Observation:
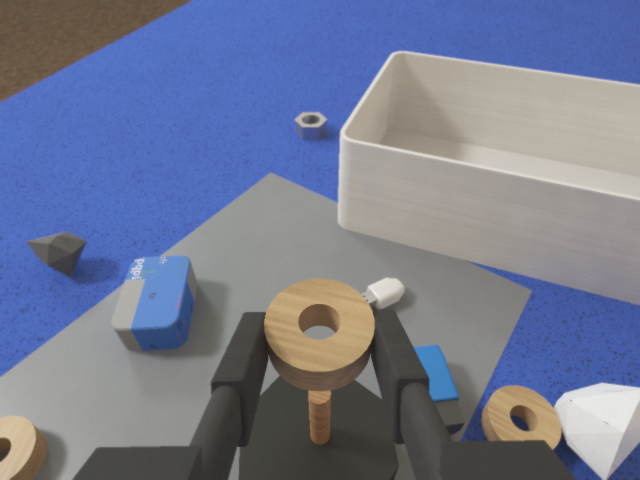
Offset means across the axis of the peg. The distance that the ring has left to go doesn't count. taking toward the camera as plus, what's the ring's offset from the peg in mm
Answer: -1.0 mm
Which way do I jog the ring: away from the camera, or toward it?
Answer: toward
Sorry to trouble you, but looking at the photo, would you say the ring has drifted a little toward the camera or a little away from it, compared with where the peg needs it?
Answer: away
